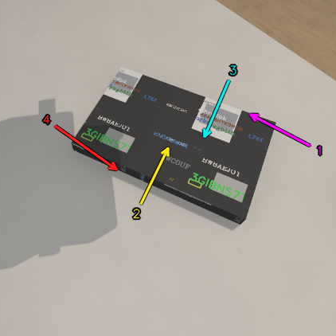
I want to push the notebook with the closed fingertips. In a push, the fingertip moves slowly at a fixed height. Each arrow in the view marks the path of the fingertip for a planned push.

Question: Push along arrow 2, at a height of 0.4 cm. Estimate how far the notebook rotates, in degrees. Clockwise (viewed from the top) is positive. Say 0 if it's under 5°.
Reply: 0
